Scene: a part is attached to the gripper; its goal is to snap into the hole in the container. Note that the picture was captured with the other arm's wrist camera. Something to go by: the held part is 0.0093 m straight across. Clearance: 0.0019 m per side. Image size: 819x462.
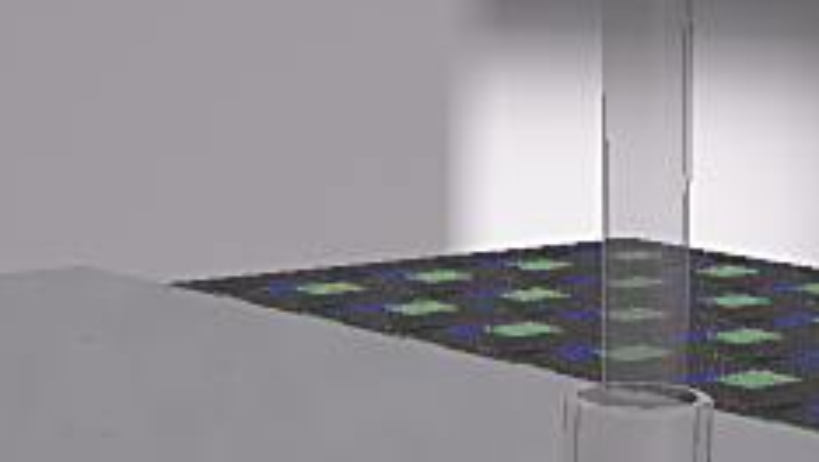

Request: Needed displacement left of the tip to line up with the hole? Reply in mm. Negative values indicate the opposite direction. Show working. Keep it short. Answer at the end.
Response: Tip at (644, 389), hole at (638, 396)
Gap along the axis ≈ 0.6 mm
Pushed straight in, it lands at (644, 394)
Its miss has a component of 6.6 px right
Scale that way ≈ 9.32 px/mm
Offset = 6.6 / 9.32 = 0.7 mm
So: 0.7
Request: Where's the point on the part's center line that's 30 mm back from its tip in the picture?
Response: (646, 108)
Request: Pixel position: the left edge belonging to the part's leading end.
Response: (602, 388)
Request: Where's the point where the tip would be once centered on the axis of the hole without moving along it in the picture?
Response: (638, 390)
